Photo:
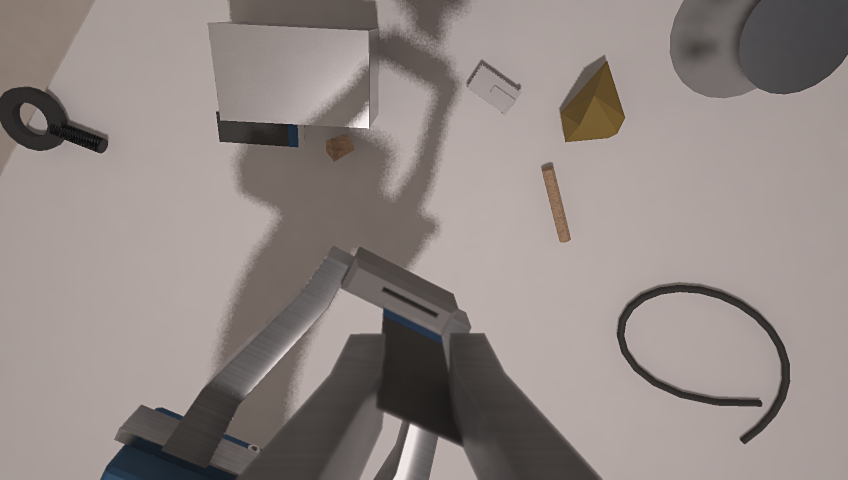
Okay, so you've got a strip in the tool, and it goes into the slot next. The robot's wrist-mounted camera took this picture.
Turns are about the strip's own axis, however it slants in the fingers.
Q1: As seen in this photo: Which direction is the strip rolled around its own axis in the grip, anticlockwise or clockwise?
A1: clockwise

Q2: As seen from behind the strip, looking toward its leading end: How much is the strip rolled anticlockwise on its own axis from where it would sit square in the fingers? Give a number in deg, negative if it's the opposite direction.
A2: -29
